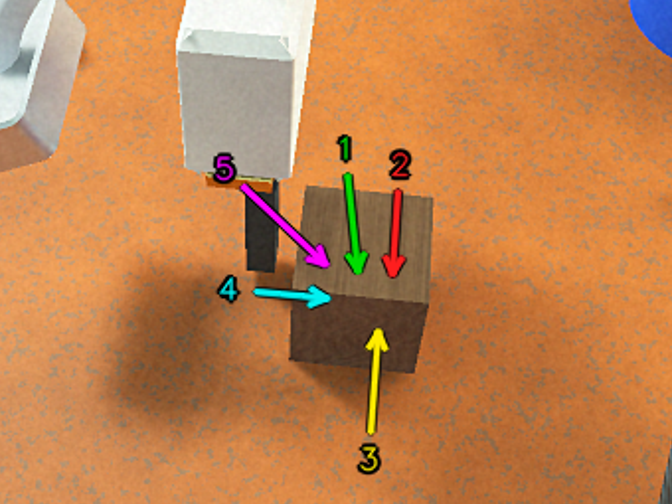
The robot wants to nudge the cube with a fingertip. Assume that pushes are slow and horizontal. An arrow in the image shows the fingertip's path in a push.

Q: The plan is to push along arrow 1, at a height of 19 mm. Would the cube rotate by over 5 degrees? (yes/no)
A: no
